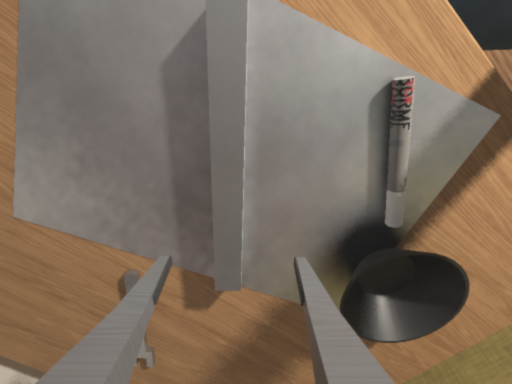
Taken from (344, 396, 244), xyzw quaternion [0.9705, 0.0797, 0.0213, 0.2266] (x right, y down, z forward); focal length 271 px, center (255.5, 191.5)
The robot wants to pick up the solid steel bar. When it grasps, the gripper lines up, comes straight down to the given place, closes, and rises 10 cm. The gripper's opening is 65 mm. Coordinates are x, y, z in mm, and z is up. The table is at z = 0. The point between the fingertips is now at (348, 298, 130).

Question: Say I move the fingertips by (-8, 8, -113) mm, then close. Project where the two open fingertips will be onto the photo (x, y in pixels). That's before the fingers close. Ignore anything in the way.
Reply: (198, 166) and (270, 167)

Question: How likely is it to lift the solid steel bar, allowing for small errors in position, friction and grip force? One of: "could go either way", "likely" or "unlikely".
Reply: could go either way

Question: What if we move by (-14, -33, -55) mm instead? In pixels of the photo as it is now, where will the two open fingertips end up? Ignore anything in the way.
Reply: (171, 242) and (256, 243)

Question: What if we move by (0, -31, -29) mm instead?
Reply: (182, 266) and (278, 267)

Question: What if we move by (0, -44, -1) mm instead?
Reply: (170, 315) and (277, 315)

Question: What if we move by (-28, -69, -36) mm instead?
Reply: (144, 293) and (230, 294)
